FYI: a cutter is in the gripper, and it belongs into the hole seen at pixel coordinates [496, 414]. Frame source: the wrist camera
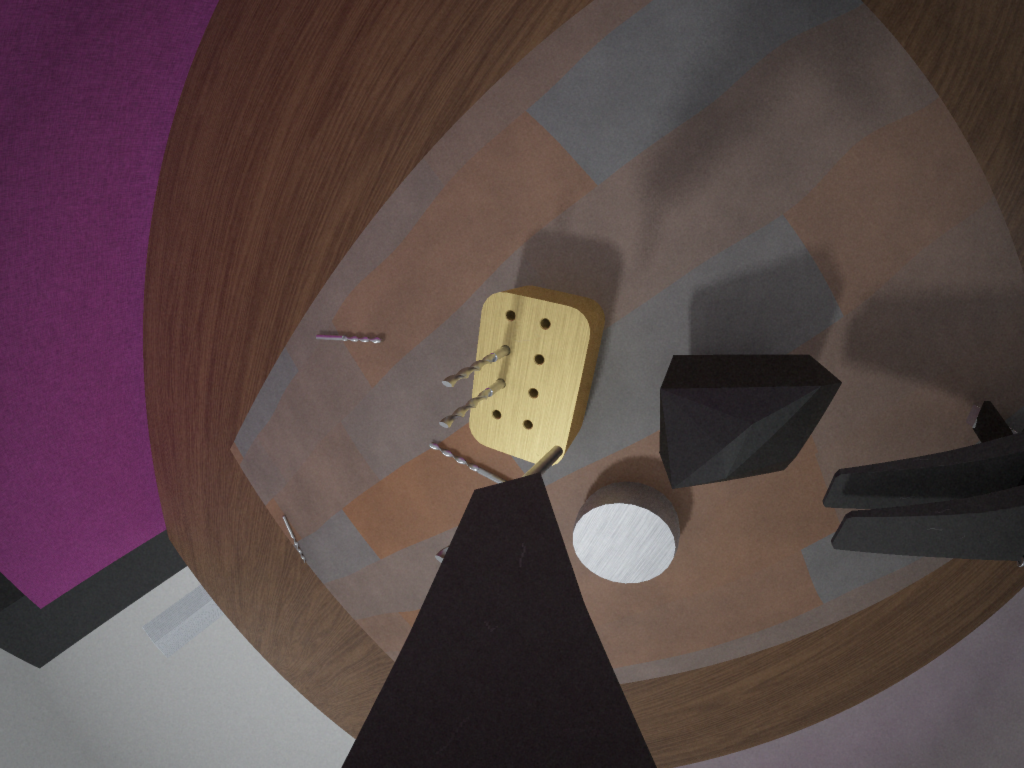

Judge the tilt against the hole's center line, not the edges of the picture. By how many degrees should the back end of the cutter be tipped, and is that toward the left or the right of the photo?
5°, toward the right.
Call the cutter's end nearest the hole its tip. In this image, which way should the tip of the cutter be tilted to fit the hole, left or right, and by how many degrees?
Left, 5 degrees
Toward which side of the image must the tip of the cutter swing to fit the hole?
Left
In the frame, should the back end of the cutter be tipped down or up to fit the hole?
down
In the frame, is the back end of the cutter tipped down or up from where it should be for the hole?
up
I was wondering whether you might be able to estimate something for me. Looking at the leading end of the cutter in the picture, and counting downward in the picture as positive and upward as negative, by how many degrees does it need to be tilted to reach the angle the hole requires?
-3°
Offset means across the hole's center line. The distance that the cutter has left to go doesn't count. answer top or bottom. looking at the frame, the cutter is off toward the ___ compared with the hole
top
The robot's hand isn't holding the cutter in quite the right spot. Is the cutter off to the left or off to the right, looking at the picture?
It's off to the right.
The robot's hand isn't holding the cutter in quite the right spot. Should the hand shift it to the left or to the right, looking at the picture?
It should shift it to the left.
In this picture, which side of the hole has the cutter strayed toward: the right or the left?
It has strayed toward the right.
